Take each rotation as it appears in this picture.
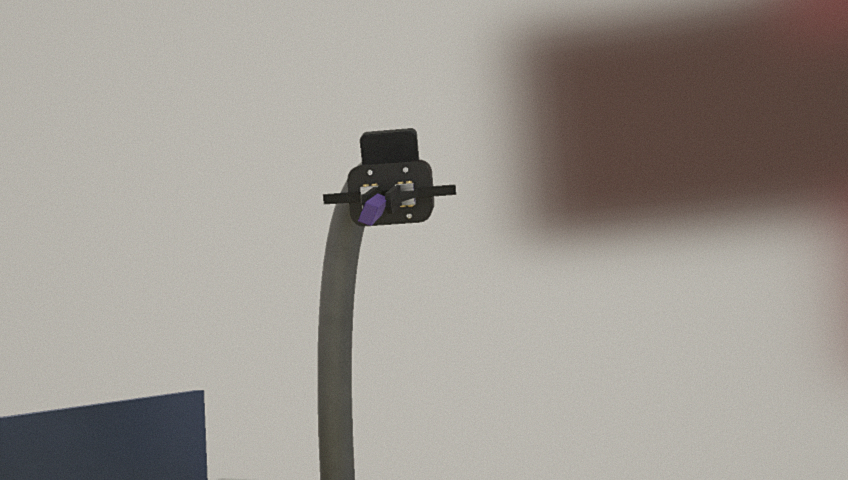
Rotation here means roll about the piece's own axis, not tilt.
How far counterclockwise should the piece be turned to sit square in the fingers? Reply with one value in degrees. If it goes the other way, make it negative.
27
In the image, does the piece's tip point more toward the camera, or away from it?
Toward
